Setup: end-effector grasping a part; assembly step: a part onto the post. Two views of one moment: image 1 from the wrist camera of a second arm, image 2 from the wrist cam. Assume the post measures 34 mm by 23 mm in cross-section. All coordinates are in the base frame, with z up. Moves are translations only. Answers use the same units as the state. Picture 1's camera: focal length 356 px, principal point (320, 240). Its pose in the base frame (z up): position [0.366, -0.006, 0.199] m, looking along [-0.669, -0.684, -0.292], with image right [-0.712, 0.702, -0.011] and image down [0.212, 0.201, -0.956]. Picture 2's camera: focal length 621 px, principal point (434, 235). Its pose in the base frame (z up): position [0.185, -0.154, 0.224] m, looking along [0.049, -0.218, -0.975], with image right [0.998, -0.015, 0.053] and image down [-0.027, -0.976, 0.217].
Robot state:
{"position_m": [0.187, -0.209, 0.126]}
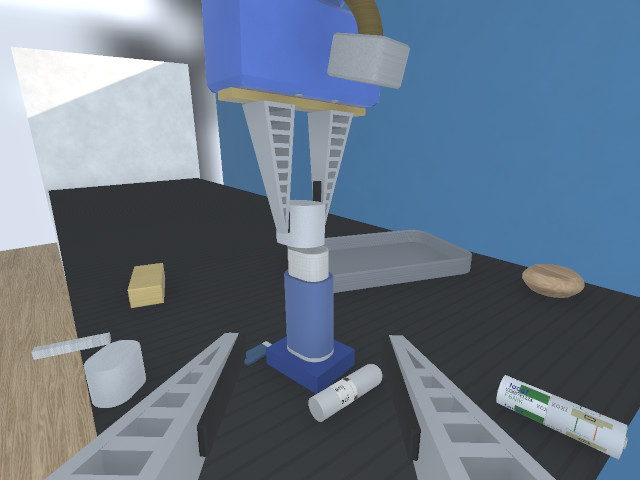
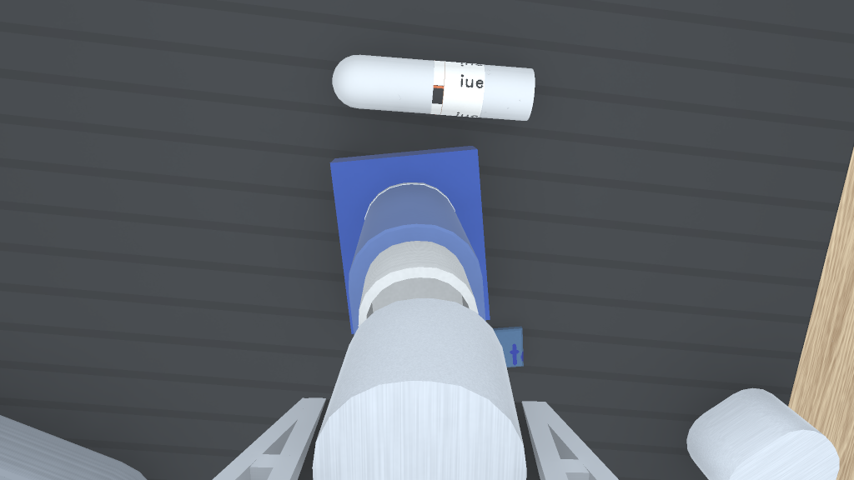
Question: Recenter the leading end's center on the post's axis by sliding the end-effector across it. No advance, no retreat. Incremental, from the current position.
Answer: [0.000, 0.008, 0.000]
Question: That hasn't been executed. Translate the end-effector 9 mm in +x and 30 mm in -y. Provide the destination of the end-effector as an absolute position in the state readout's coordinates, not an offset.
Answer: [0.196, -0.239, 0.126]
